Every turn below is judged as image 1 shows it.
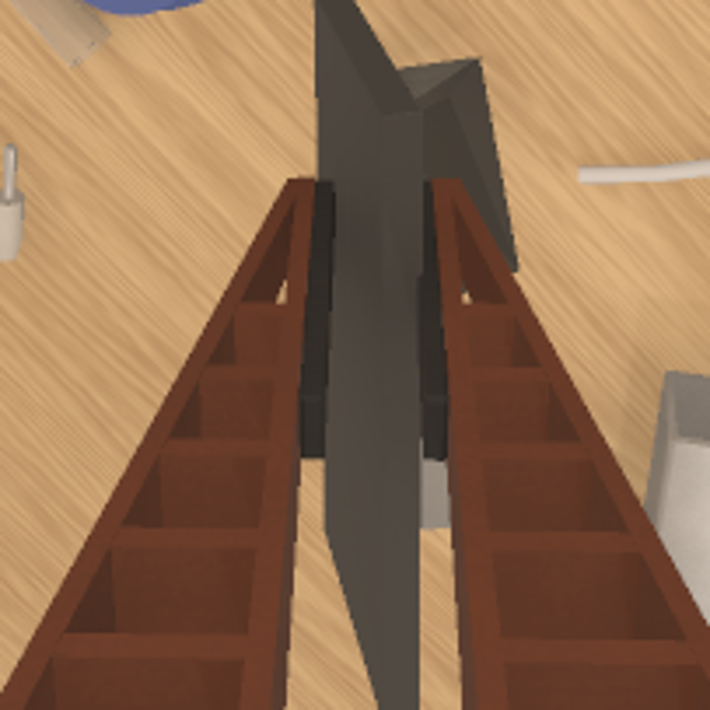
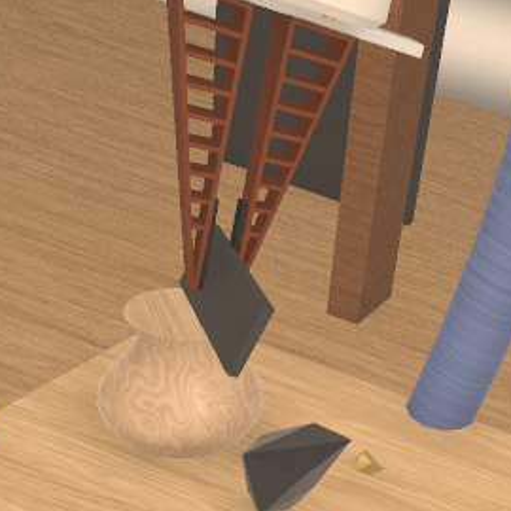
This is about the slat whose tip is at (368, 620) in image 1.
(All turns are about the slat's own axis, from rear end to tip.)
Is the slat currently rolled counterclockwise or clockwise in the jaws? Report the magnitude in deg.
counterclockwise, 15°
